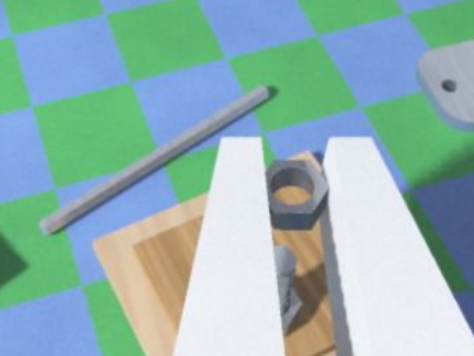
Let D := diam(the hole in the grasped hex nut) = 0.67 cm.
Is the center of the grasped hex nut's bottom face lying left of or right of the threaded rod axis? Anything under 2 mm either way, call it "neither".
neither
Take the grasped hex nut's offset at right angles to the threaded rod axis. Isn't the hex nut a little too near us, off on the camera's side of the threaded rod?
Yes
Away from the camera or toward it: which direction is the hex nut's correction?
Away from the camera.
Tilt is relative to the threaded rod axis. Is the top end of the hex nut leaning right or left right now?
Left
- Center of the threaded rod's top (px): (279, 259)
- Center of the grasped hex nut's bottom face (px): (291, 204)
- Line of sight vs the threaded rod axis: 30°
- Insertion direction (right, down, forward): [0.02, 0.64, 0.76]
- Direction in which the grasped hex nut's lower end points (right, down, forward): [0.11, 0.64, 0.76]
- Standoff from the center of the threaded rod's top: 19.2 mm
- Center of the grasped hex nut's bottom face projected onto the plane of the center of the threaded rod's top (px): (280, 265)
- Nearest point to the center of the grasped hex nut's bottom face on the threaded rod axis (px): (290, 198)
